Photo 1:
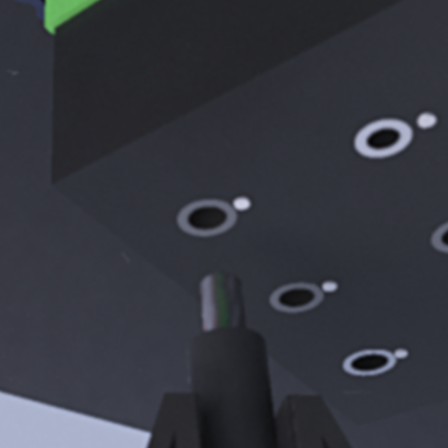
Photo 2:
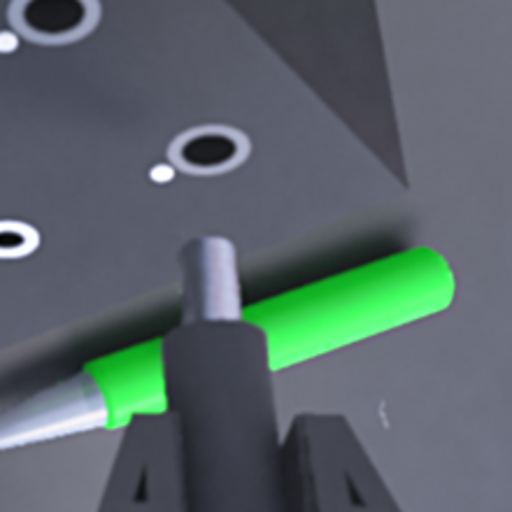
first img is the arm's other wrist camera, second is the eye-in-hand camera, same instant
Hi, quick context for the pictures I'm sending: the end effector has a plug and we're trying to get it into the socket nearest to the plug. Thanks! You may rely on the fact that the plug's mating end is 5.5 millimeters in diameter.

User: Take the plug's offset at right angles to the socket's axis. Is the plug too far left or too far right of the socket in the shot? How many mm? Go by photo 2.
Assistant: Left, 1.2 mm
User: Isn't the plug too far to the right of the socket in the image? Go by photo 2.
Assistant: No
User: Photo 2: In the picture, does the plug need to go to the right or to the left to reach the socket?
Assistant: It needs to go to the right.
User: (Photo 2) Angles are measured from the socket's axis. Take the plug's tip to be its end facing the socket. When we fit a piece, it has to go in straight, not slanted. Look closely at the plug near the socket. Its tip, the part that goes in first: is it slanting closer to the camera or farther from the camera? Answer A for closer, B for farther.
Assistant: A
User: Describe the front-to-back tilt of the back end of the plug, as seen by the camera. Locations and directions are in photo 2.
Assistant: Leaning away from the camera
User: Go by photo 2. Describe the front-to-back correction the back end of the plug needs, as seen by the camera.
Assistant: Leaning toward the camera
